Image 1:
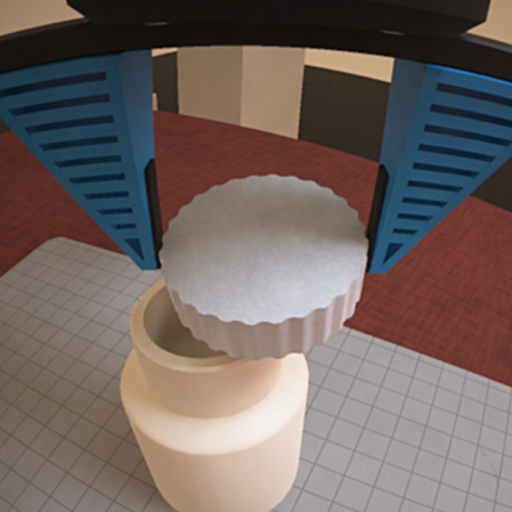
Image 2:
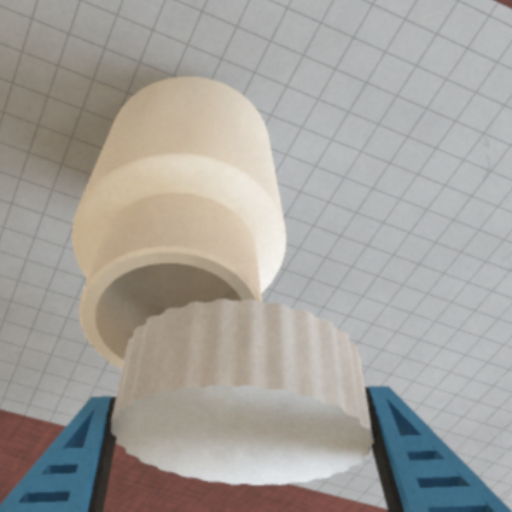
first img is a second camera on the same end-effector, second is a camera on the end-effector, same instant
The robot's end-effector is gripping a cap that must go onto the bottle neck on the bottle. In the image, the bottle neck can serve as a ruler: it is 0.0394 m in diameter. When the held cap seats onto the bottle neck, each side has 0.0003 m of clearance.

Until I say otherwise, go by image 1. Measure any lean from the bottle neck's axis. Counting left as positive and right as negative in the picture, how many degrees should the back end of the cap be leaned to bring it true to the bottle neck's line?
-5°
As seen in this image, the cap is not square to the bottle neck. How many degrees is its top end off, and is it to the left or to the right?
5 degrees, to the left
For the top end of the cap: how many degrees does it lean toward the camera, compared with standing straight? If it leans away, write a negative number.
+12°
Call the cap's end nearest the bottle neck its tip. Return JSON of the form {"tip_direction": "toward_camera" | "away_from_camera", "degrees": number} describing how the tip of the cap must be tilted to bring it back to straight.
{"tip_direction": "toward_camera", "degrees": 12}
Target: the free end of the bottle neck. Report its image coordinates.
(206, 310)
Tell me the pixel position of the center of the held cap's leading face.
(265, 277)
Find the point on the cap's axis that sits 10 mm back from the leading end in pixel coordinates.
(263, 248)
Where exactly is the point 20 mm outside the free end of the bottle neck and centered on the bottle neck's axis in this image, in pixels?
(200, 243)
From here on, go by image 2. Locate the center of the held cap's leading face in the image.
(242, 362)
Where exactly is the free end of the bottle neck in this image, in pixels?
(171, 321)
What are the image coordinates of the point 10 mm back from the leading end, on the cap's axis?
(240, 421)
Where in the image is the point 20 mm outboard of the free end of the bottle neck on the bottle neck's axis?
(160, 416)
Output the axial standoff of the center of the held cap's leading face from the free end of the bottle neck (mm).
10.3 mm
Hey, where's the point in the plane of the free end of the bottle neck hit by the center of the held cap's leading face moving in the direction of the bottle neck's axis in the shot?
(240, 317)
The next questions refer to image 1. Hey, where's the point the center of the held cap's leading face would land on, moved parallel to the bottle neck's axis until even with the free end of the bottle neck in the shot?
(265, 310)
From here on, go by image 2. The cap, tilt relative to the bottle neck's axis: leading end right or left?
Right
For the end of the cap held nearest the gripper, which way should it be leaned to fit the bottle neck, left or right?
right
